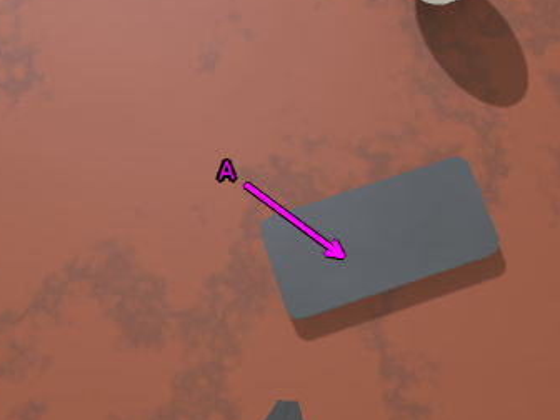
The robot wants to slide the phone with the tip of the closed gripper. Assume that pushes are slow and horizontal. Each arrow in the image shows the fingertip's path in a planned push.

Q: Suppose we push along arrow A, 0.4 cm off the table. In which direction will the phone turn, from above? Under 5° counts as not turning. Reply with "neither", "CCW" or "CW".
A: CCW
